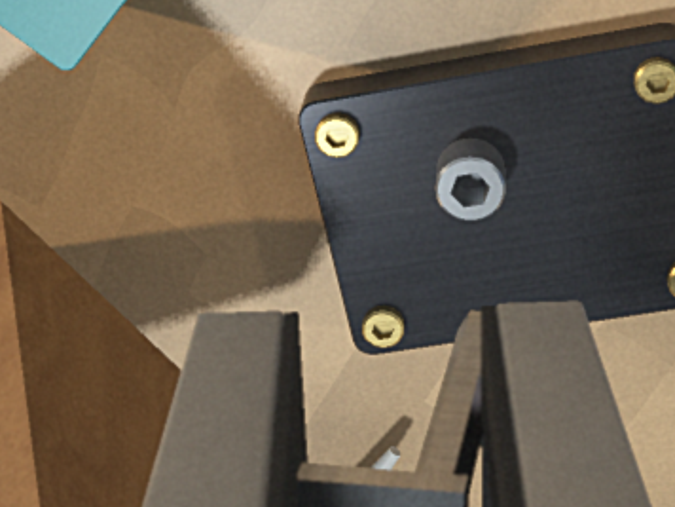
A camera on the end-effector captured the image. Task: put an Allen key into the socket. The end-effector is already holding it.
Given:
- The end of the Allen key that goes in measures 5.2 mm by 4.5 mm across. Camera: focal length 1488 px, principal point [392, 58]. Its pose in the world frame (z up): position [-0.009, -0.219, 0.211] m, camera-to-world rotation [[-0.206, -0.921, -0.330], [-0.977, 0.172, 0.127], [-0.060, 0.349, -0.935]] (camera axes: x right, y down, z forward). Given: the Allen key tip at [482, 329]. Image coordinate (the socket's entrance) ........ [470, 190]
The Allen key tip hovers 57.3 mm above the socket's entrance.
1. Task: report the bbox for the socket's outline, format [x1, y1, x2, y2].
[450, 172, 489, 207]

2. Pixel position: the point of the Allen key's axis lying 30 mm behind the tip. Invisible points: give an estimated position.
[441, 482]

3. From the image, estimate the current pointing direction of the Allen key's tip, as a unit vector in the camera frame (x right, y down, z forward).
[0.18, -0.27, 0.95]

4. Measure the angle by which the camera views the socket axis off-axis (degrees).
25°

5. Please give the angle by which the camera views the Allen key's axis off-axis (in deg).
27°

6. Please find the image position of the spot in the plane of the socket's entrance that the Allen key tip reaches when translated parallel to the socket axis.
[484, 120]

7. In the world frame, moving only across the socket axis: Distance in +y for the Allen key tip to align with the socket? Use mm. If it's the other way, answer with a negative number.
4

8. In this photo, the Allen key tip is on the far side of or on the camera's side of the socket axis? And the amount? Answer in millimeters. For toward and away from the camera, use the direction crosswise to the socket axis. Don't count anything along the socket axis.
Camera's side, 11 mm

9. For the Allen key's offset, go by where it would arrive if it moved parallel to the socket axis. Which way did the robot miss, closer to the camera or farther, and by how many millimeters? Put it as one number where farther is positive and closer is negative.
-11 mm

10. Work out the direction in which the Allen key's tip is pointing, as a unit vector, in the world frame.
[-0.10, -0.10, -0.99]

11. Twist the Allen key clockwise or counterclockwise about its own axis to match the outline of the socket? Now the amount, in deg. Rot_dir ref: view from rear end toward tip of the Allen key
Counterclockwise, 10°

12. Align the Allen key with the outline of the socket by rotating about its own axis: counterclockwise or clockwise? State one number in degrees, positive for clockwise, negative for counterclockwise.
-10

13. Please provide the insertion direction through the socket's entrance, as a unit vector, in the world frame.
[0.00, 0.00, -1.00]

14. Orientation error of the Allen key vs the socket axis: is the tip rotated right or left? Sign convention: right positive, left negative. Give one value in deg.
7

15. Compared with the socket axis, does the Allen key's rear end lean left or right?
Left

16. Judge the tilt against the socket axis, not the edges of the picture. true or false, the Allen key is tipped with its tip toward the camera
false

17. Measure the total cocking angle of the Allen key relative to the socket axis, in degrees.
8°
